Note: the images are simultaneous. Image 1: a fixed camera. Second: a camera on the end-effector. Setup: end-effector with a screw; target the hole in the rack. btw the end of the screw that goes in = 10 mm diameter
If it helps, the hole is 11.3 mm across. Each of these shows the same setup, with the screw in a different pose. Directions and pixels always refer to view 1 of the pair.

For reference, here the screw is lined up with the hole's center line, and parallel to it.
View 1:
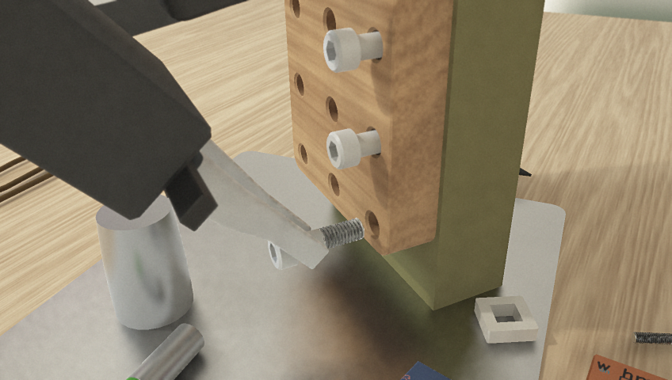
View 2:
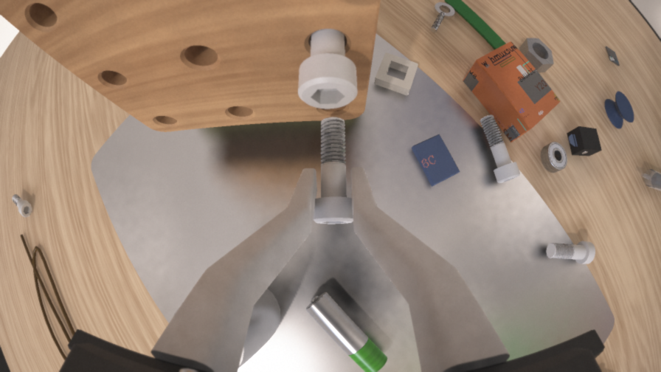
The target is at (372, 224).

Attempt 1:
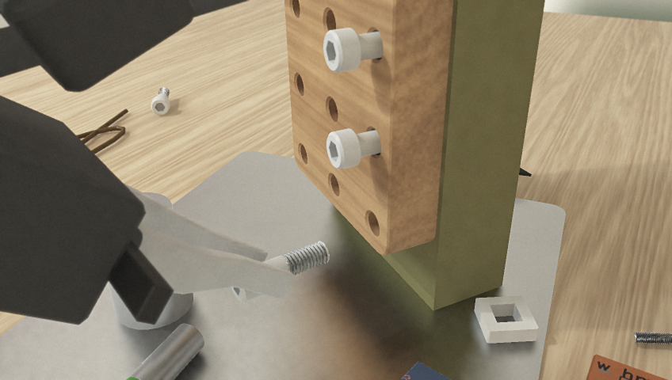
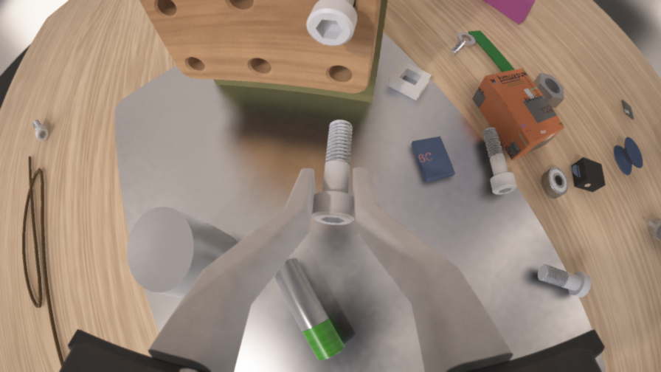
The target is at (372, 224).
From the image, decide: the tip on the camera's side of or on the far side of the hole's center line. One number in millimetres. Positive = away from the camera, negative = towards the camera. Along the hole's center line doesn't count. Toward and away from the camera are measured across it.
-2.9

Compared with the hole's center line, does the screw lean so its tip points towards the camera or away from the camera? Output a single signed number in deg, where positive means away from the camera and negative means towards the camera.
6

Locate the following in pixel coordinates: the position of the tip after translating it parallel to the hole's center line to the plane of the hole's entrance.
(378, 235)

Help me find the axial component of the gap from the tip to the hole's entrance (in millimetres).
26.5 mm

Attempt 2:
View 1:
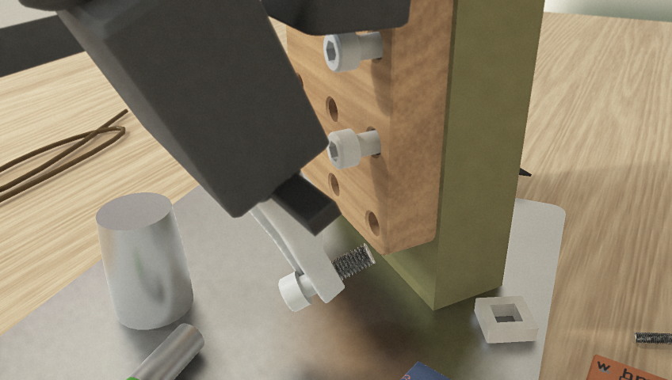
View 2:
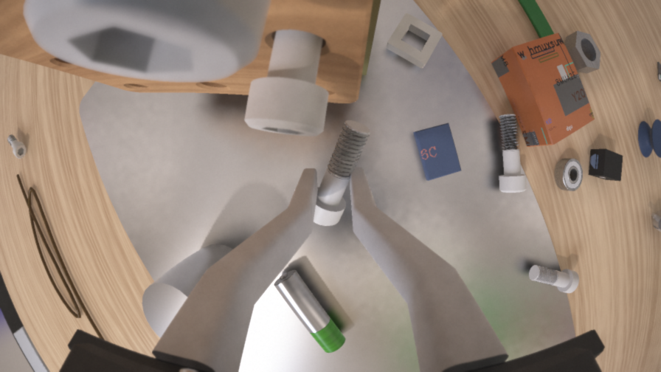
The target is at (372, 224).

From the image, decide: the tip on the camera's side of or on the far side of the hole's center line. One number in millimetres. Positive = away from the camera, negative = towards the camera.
-9.9

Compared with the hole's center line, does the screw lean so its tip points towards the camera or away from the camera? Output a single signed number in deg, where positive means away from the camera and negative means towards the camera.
-27

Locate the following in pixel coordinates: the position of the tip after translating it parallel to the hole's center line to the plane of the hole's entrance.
(388, 247)

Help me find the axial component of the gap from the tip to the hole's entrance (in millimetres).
9.0 mm

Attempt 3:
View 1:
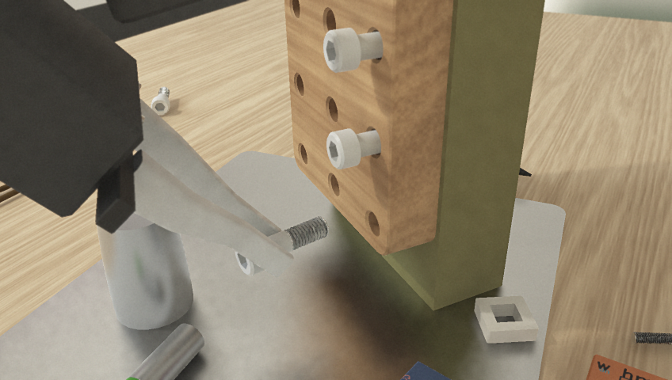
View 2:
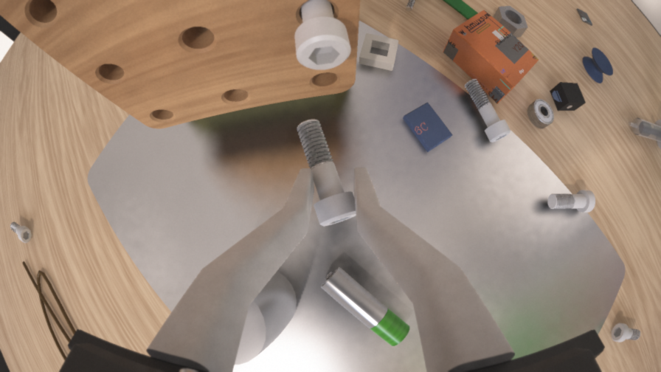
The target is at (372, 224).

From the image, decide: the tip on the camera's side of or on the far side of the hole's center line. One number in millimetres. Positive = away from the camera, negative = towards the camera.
7.9

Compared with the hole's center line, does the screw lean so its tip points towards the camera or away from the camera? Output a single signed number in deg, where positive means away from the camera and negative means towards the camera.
9

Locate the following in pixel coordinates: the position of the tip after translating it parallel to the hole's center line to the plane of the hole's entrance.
(362, 215)

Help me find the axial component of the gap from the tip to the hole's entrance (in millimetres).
19.8 mm

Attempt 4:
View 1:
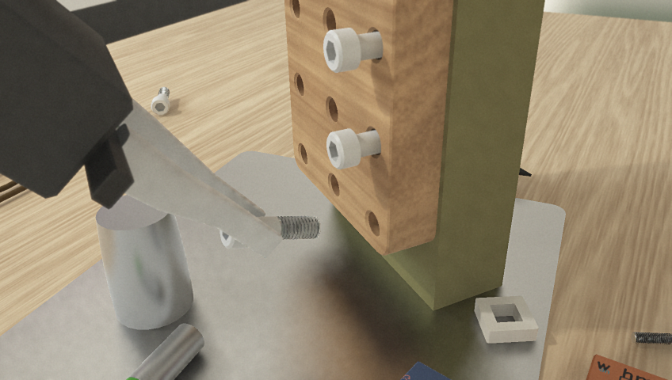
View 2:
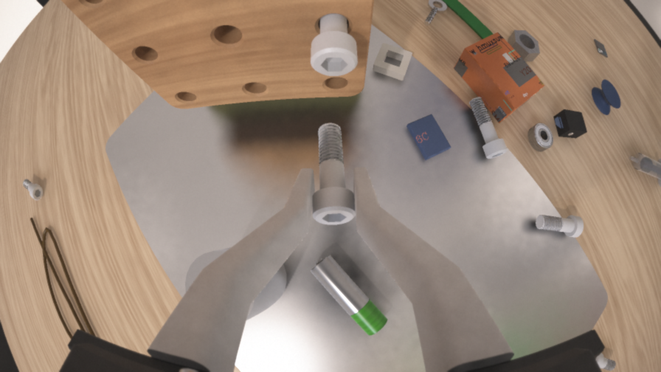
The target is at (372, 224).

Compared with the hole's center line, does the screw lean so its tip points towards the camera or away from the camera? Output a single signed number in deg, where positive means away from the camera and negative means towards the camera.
12

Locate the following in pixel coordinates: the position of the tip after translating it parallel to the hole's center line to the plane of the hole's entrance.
(368, 212)

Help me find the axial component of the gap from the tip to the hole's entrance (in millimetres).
26.2 mm
